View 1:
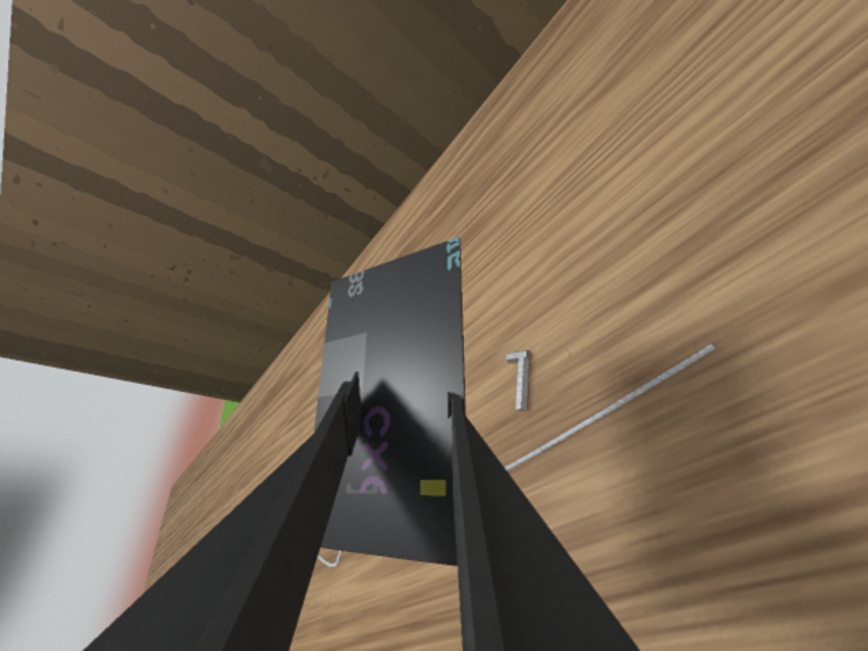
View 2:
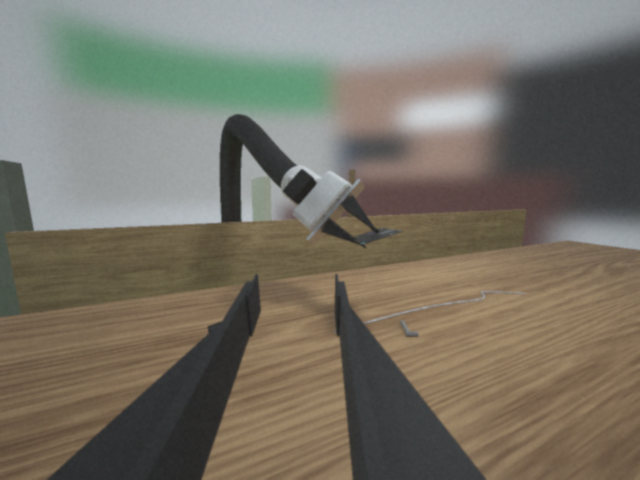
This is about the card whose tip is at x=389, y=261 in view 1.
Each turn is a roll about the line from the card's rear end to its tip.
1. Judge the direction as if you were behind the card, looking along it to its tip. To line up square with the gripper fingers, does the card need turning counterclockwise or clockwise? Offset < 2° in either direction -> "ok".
clockwise
